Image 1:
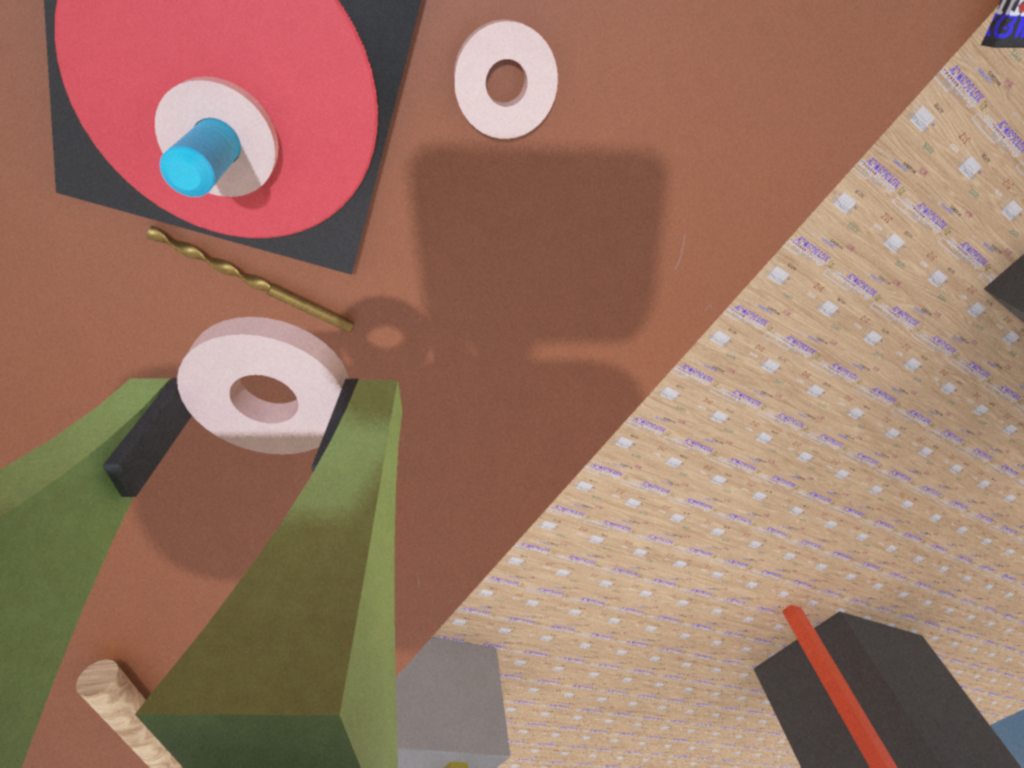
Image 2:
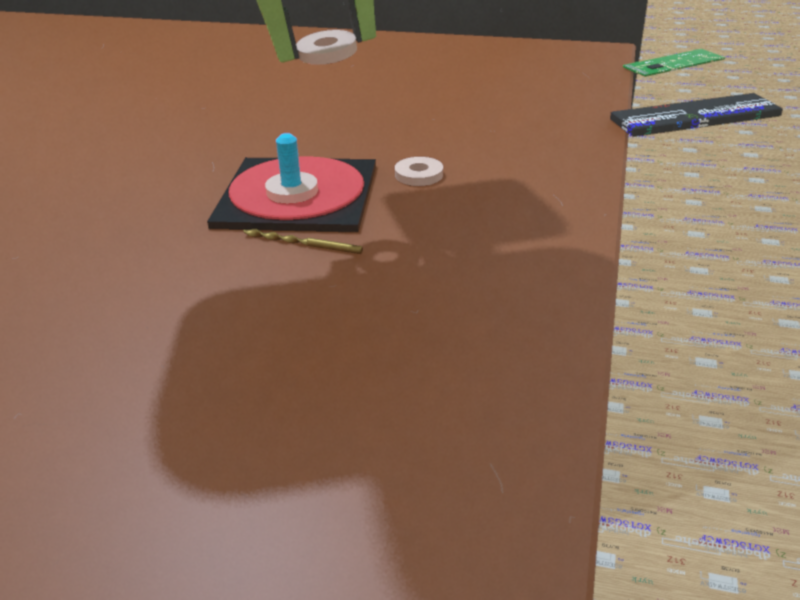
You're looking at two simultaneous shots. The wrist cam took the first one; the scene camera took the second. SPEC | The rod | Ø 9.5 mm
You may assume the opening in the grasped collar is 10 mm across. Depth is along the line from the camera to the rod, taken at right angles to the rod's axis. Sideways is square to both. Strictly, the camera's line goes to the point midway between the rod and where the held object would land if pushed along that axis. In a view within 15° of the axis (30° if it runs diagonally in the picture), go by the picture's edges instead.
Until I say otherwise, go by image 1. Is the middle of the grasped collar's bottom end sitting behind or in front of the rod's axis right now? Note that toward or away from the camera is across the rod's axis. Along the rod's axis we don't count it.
behind
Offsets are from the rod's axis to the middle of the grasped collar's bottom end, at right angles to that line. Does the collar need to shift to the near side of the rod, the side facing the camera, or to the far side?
near
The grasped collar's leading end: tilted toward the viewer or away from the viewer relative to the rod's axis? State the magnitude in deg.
toward, 6 degrees
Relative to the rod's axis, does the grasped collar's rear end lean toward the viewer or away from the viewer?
away
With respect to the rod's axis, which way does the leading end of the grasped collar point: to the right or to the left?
right
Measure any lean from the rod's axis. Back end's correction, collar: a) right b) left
a
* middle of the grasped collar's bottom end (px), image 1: (272, 380)
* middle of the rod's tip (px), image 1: (184, 175)
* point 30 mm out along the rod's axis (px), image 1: (122, 240)
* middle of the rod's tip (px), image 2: (285, 135)
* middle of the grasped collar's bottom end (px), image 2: (327, 52)
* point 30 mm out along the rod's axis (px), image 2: (278, 70)
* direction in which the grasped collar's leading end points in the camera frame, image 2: [0.11, 0.77, 0.63]
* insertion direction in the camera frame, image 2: [0.03, 0.82, 0.57]
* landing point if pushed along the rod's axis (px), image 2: (335, 146)
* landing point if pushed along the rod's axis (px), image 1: (307, 265)
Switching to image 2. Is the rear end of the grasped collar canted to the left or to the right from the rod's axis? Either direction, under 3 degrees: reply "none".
left
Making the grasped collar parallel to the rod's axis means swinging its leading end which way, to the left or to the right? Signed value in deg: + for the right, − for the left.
-6
